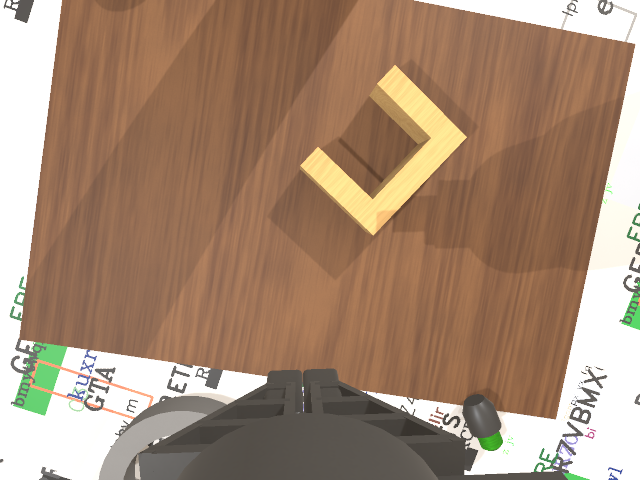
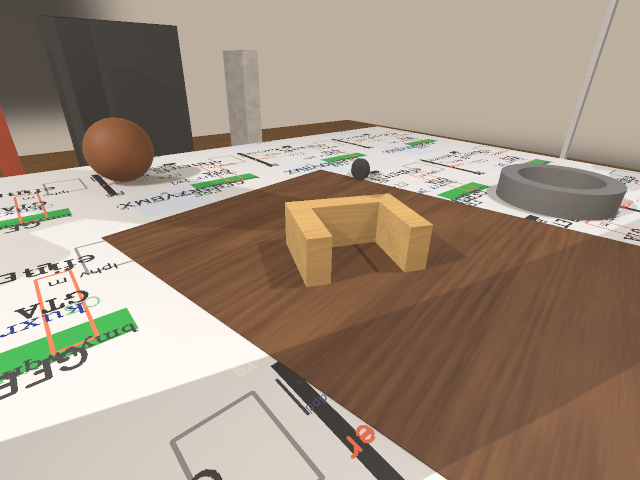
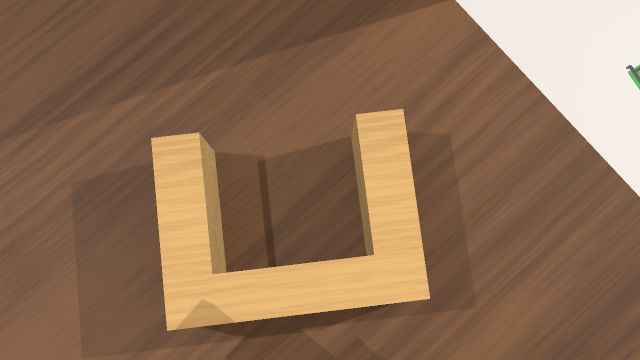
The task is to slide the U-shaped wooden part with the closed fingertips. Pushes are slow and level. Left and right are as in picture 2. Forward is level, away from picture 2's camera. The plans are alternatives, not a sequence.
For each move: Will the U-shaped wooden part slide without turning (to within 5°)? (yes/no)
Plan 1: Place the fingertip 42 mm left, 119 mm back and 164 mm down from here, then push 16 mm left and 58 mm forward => no
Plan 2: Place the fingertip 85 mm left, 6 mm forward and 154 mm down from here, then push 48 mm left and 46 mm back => no
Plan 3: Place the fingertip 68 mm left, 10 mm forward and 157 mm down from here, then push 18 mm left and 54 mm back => no
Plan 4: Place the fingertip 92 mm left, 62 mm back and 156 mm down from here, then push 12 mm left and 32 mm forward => no
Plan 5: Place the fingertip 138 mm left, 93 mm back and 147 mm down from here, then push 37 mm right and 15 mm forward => no
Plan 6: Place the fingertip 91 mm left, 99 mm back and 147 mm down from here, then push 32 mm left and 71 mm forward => no
